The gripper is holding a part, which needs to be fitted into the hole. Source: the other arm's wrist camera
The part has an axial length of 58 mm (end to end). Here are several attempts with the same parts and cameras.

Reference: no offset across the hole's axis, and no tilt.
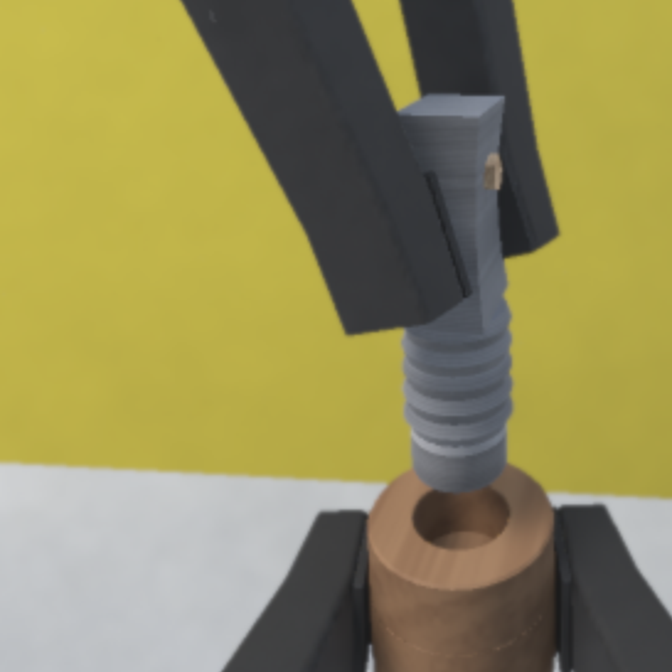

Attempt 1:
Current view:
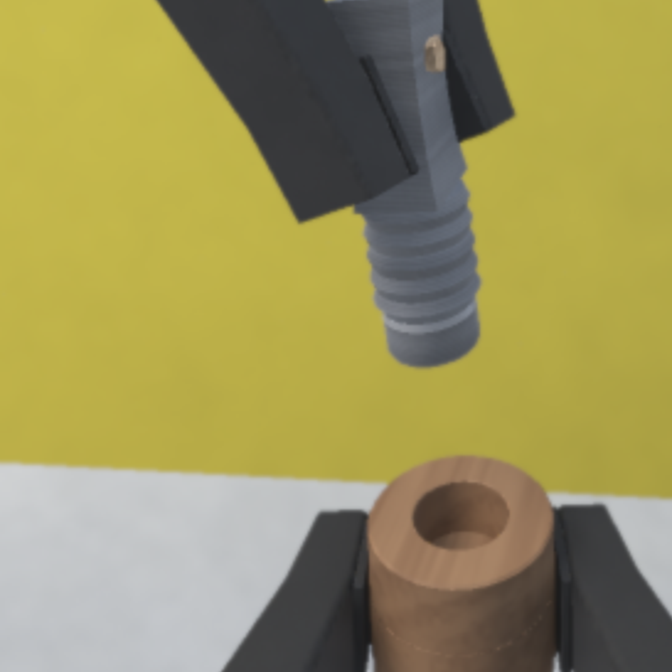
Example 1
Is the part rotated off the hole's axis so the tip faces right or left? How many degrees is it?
right, 6°

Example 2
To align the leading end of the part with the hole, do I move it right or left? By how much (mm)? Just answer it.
right, 3.6 mm

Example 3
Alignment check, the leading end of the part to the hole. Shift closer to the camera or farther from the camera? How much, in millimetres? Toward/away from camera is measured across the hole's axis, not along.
closer, 4.0 mm
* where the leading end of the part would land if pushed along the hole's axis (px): [438, 497]

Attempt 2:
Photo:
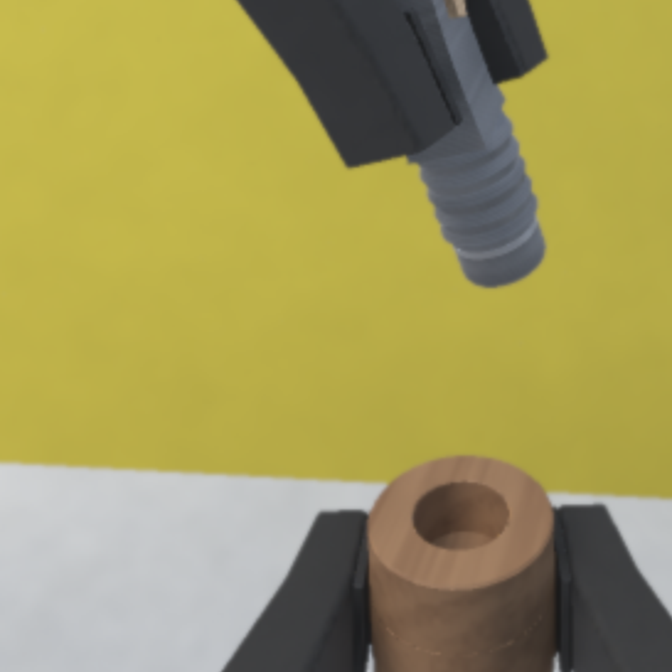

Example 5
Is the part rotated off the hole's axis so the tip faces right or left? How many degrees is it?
right, 16°

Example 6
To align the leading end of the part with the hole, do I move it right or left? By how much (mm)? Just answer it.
left, 8.4 mm

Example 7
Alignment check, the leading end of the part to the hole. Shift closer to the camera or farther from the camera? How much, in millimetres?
closer, 13.4 mm
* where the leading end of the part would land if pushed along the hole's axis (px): [509, 458]

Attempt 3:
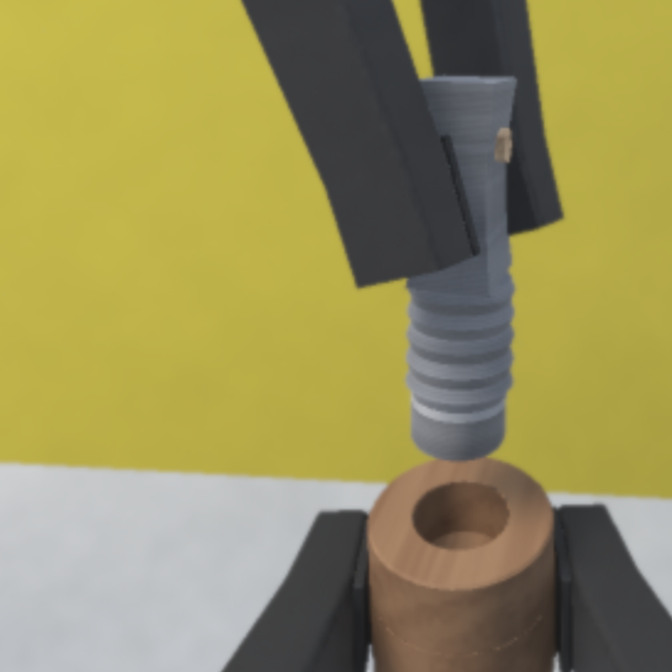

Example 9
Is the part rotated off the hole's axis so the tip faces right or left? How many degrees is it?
left, 3°

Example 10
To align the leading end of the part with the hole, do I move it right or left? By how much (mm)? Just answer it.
right, 0.2 mm

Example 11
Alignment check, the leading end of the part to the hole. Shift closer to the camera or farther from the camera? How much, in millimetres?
closer, 1.6 mm
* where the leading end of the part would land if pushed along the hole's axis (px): [459, 505]

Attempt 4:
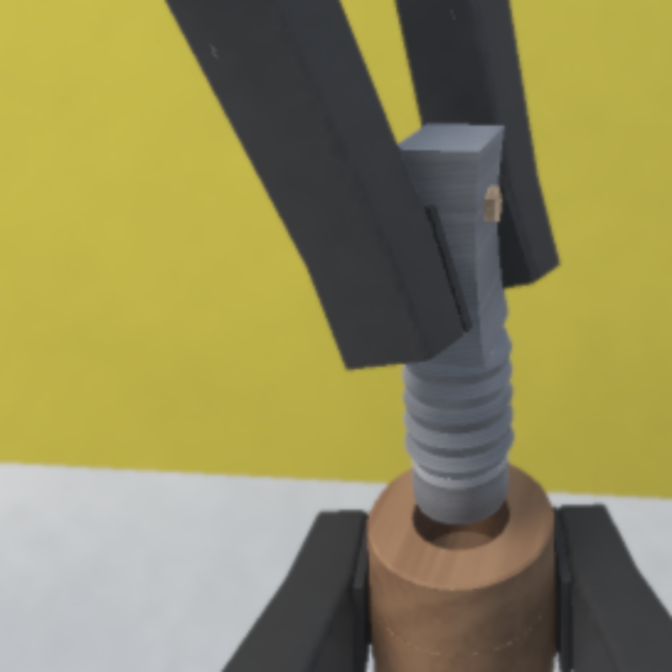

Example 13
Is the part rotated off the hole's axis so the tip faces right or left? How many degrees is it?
0°

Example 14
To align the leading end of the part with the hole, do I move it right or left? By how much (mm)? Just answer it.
left, 0.1 mm

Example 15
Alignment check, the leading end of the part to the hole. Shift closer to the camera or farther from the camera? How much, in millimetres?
farther, 0.1 mm
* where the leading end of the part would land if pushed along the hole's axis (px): [461, 513]

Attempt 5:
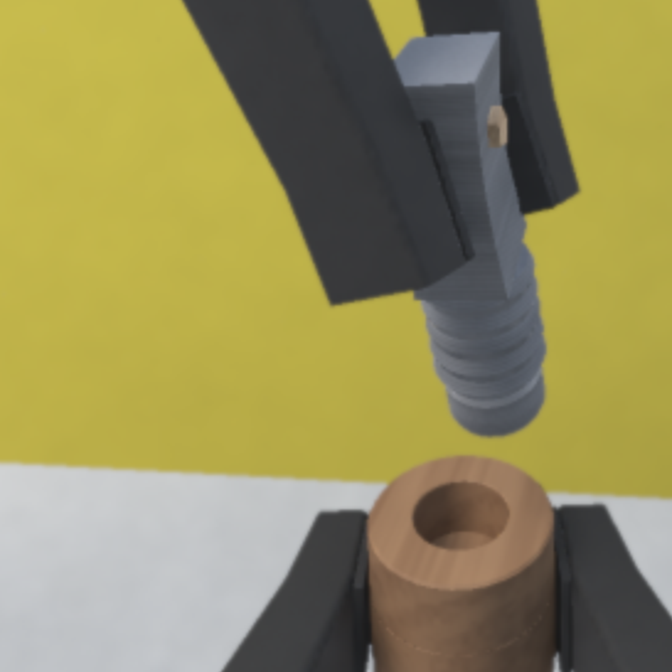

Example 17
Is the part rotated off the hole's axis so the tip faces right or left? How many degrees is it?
right, 7°

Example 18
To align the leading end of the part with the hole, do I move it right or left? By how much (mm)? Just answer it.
left, 6.3 mm

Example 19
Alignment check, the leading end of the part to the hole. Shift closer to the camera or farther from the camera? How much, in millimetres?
farther, 1.7 mm
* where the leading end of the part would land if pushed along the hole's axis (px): [500, 518]

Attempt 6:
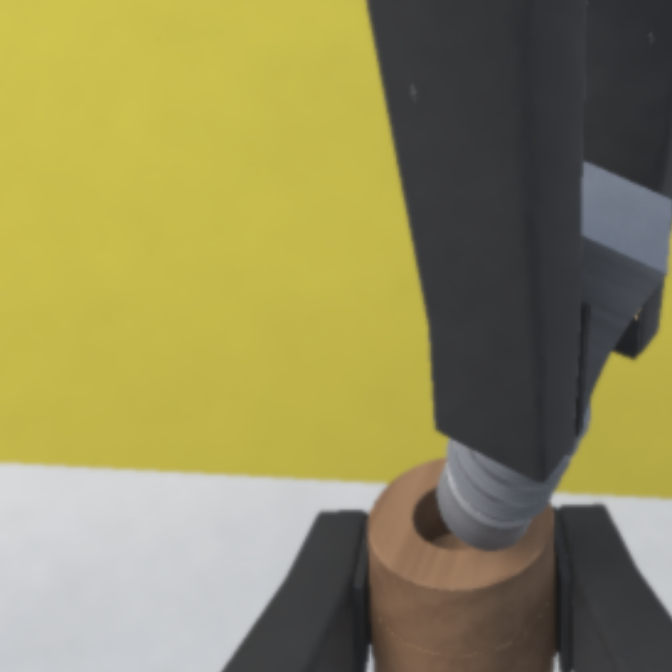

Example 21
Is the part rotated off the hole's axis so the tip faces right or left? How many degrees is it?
left, 19°

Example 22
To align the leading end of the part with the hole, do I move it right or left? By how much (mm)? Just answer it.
left, 3.4 mm

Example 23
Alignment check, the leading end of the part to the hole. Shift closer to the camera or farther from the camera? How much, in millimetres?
farther, 2.7 mm
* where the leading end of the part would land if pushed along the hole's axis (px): [482, 523]

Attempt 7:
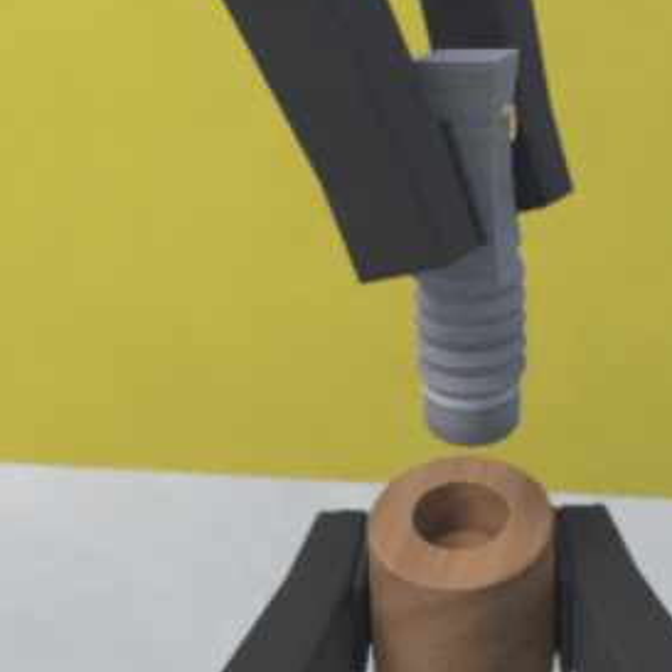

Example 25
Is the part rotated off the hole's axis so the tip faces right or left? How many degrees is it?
0°

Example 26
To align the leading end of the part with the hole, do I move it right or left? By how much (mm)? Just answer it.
left, 2.2 mm

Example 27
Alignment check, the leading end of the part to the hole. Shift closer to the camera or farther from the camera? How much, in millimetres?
farther, 1.1 mm
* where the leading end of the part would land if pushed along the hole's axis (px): [474, 516]
